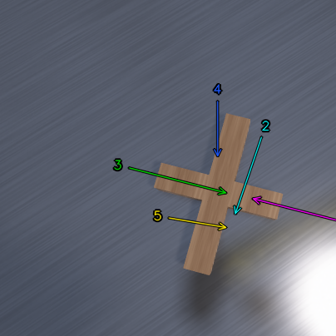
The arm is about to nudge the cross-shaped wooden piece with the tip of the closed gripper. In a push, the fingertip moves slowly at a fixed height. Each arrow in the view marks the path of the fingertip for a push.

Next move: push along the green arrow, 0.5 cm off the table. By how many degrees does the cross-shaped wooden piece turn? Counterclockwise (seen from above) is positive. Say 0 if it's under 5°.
0
